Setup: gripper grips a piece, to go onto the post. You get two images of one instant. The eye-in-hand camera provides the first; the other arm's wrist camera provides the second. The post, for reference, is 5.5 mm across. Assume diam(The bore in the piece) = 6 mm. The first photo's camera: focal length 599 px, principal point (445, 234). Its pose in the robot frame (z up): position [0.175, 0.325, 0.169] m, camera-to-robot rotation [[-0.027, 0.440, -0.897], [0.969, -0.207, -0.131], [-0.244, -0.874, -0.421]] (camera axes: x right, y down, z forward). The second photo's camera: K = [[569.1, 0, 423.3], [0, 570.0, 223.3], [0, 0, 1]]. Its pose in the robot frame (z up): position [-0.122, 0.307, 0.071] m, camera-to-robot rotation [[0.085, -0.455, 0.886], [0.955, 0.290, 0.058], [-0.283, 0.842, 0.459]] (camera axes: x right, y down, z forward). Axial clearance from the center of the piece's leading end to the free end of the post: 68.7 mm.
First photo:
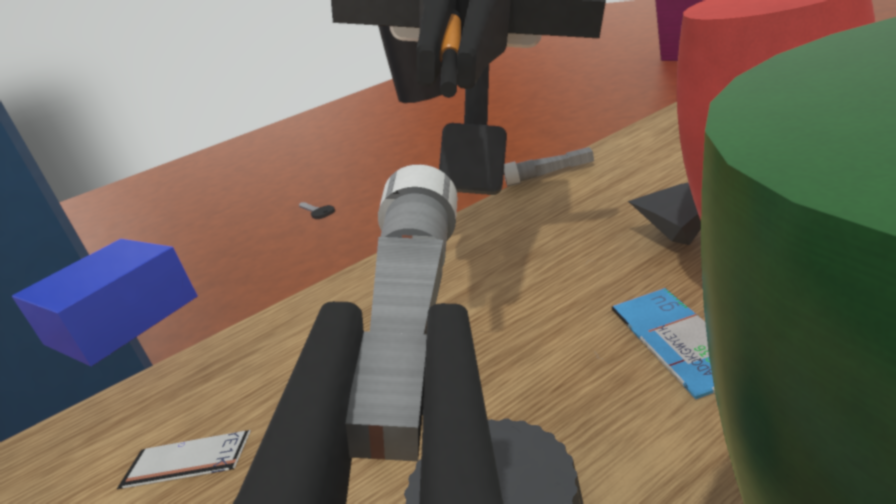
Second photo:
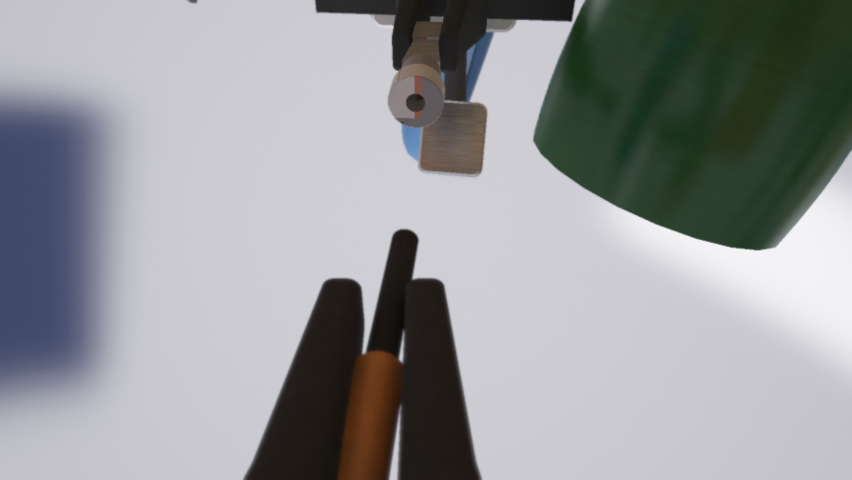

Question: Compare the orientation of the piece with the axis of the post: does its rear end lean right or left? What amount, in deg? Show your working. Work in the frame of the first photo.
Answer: Leading end at (420, 196)
50 mm back along its center line: (395, 358)
If it were straight, that would be at (403, 359)
The difference has a component of 8.7 px left
At about 6.13 px/mm, that's 8.7 / 6.13 = 1.4 mm
Its rear end leans asin(1.4 / 50) = 2° that way, so its leading end points right
=> 2° left

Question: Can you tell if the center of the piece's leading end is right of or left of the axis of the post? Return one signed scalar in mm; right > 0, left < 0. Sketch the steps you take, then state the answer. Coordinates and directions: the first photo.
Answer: Leading end at (420, 196), post at (448, 89)
Gap along the axis ≈ 68.7 mm
Pushed straight on, it lands at (432, 84)
Its miss has a component of 16.9 px left
Scale that way ≈ 3.07 px/mm
Offset = 16.9 / 3.07 = 5.5 mm
=> -5.5

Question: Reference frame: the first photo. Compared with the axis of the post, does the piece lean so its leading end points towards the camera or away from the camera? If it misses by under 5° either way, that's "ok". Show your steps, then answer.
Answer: Leading end at (420, 196)
50 mm back along its center line: (395, 358)
If it were straight, that would be at (403, 359)
The difference has a component of 0.1 px away from the camera
At about 4.22 px/mm, that's 0.1 / 4.22 = 0.0 mm
Its rear end leans asin(0.0 / 50) = 0° that way
=> ok
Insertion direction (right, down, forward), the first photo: [0.02, -0.58, 0.81]
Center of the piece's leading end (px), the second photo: (415, 102)
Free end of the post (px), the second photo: (405, 239)
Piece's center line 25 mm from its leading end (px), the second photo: (421, 71)
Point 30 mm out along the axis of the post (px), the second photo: (420, 164)
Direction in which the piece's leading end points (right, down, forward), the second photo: [-0.07, 0.60, -0.80]
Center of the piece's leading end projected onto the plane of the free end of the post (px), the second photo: (379, 244)
